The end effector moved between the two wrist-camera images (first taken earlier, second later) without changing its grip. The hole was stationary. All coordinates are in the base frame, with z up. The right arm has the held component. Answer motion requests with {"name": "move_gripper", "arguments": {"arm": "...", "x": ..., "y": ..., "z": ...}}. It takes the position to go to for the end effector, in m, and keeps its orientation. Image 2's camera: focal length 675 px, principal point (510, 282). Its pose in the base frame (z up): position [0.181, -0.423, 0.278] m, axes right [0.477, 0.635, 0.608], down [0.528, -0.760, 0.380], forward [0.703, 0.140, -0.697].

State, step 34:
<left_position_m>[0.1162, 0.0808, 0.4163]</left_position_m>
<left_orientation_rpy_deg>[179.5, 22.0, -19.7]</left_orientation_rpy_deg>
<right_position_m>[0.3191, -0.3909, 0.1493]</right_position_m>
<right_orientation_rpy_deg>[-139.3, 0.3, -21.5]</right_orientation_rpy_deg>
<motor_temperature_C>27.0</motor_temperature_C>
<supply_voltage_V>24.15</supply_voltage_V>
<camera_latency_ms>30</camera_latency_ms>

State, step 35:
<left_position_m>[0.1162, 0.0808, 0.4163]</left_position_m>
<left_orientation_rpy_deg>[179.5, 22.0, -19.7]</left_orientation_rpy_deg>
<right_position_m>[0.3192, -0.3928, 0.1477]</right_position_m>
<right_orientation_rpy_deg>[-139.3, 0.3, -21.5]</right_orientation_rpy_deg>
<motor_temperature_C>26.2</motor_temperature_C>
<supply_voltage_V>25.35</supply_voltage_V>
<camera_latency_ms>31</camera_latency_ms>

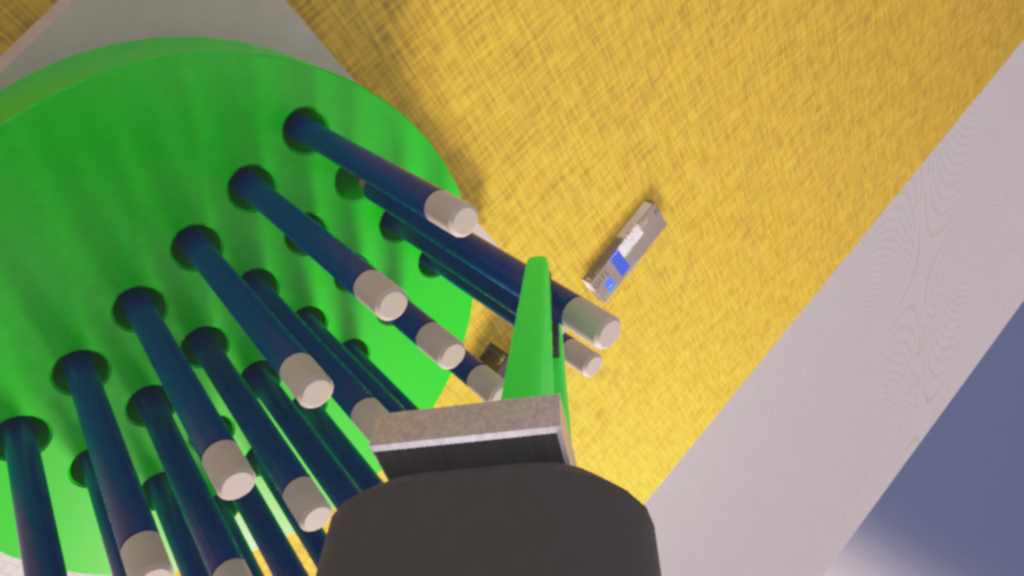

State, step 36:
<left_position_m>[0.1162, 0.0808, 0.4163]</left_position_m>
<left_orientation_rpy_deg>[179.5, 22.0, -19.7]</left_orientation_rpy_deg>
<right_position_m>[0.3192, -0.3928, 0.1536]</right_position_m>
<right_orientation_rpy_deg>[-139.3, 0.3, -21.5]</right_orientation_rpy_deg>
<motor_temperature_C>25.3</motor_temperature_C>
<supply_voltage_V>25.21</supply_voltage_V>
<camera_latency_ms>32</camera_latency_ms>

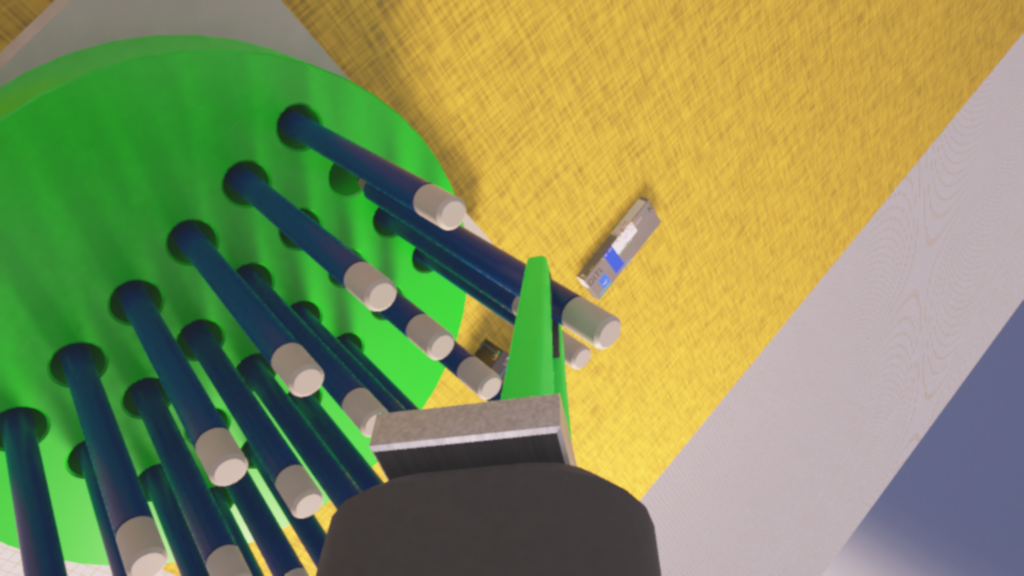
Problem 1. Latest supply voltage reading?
25.21 V
